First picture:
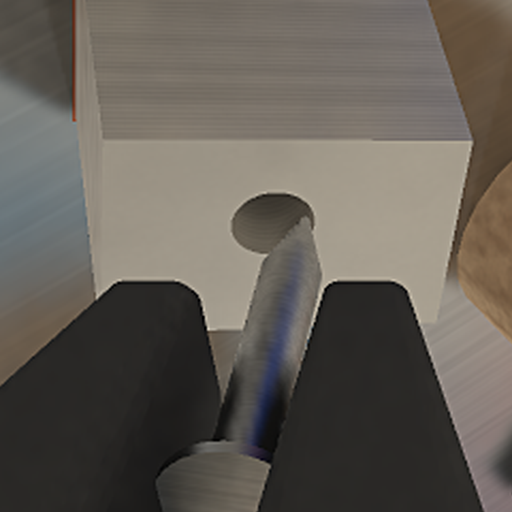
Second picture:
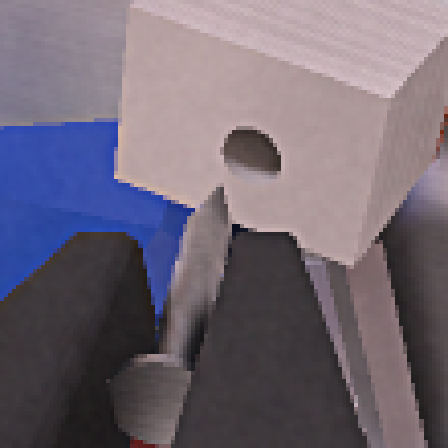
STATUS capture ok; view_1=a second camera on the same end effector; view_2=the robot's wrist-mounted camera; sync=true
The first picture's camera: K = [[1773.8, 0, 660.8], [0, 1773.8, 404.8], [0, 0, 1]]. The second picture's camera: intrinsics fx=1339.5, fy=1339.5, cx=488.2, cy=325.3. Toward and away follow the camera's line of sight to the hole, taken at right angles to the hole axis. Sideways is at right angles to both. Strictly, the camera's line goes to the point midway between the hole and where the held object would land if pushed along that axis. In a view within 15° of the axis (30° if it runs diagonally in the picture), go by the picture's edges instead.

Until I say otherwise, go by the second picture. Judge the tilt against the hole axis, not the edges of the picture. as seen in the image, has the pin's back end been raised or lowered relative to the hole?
it's been lowered.
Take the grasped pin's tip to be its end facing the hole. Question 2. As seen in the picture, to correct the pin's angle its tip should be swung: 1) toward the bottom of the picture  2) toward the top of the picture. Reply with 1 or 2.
1
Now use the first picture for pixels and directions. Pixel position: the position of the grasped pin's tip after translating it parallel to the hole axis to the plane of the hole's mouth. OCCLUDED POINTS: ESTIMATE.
(299, 195)
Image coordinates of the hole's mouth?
(273, 223)
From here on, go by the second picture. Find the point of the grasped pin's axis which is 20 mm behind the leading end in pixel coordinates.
(187, 315)
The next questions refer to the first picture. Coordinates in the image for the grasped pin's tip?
(305, 220)
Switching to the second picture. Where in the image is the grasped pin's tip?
(220, 187)
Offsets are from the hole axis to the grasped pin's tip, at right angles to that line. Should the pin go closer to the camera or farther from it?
Closer
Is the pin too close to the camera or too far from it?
Too far
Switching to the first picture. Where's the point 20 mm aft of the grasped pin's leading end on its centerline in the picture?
(261, 388)
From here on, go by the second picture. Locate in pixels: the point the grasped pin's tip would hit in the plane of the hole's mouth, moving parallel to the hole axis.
(232, 175)
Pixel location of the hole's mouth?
(251, 157)
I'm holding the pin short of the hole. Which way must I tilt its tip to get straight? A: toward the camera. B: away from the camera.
A
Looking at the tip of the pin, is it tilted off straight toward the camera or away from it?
Away
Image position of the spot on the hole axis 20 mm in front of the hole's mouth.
(159, 249)
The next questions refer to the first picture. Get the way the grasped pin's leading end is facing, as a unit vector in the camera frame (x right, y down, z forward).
[0.00, -0.66, 0.75]
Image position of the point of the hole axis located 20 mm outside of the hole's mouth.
(311, 410)
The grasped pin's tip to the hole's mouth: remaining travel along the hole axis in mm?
3 mm
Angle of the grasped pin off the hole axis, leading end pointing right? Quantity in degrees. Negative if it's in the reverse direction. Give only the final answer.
+16
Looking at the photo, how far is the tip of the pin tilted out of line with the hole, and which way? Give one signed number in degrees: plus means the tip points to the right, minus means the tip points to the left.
16°
